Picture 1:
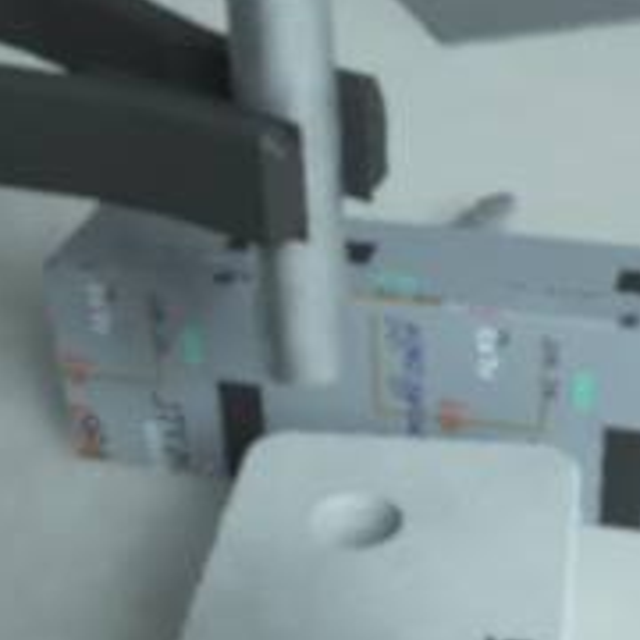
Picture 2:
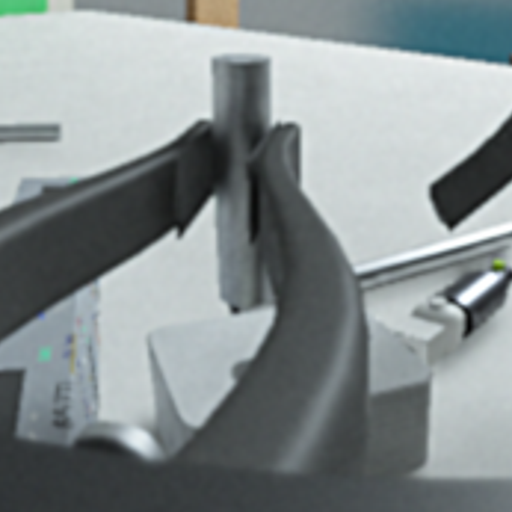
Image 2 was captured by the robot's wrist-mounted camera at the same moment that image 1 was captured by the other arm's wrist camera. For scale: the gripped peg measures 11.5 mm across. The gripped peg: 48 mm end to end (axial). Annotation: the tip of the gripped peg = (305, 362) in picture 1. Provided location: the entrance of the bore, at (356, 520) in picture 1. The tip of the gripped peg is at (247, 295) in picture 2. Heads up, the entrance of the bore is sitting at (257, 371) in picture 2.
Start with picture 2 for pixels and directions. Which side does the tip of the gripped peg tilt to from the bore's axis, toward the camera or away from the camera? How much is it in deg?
0.0 degrees

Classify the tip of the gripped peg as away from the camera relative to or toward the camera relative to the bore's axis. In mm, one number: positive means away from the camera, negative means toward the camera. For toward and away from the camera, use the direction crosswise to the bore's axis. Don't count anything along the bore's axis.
-6.4
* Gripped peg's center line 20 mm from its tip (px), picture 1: (294, 216)
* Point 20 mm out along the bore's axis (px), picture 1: (348, 391)
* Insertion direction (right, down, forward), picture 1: [-0.01, 0.80, 0.60]
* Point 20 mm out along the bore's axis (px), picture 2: (253, 290)
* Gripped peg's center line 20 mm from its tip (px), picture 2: (243, 201)
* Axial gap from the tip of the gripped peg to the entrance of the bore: 22.1 mm
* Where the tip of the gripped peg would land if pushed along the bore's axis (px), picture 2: (252, 387)
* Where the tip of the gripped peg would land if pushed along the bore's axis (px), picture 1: (316, 505)
